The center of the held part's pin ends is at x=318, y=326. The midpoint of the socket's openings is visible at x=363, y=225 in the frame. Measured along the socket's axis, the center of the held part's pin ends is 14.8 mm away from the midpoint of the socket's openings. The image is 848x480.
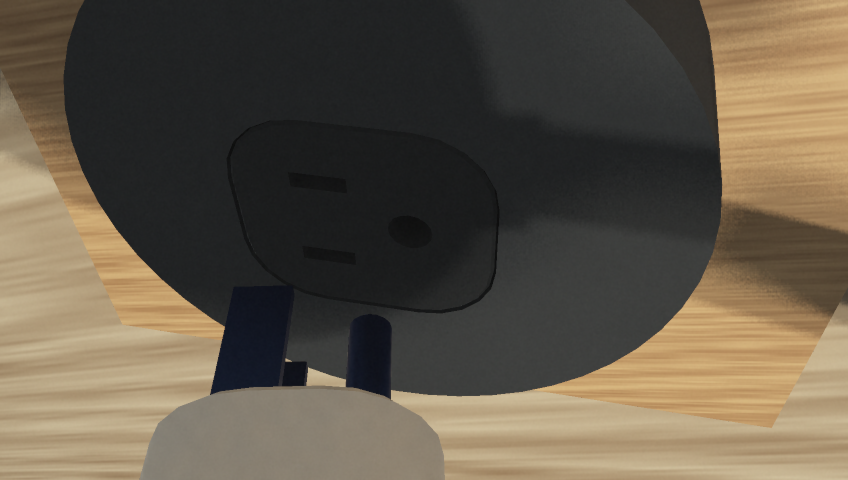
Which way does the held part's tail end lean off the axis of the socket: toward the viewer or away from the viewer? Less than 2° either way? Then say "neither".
toward
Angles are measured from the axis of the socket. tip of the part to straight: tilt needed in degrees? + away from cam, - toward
-8°
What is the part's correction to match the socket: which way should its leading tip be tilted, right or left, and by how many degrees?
Right, 11 degrees
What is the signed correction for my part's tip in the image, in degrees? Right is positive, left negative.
11°
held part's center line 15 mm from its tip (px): x=306, y=440
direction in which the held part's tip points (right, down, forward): [-0.02, -0.67, 0.74]
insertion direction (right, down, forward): [0.20, -0.71, 0.67]
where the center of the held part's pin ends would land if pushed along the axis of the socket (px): x=353, y=234
